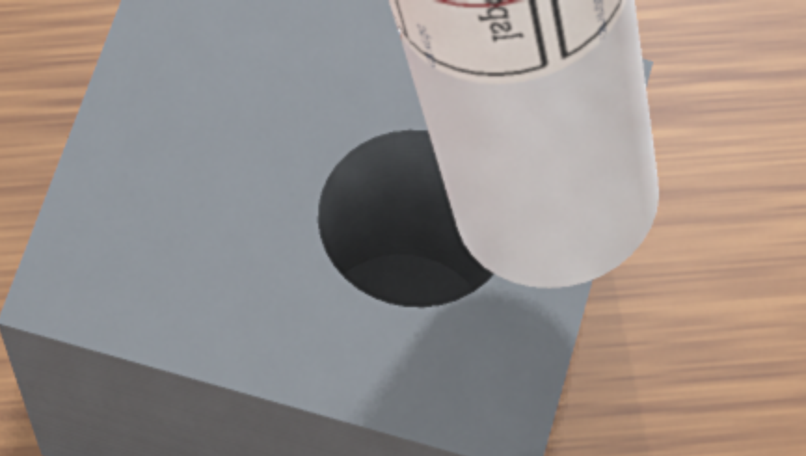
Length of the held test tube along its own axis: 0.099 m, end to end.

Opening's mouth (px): (416, 217)
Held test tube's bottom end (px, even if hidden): (556, 202)
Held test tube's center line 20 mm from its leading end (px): (539, 121)
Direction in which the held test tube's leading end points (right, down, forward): [0.19, 0.42, 0.89]
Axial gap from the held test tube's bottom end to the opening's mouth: 21.9 mm
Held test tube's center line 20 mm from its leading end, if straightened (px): (574, 132)
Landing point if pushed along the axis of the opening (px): (539, 268)

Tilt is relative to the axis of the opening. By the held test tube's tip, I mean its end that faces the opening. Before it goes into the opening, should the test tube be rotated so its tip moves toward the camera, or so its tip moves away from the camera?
It should be rotated so its tip moves away from the camera.

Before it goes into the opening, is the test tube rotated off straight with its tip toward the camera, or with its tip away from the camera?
It's rotated with its tip toward the camera.

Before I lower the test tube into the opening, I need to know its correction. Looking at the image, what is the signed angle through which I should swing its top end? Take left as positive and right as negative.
-14°

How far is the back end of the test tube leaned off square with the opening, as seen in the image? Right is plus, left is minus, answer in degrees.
-14°

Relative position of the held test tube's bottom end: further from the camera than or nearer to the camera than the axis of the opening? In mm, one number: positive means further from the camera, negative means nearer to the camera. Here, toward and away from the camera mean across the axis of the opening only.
-4.7

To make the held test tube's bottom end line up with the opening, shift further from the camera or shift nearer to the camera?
Further
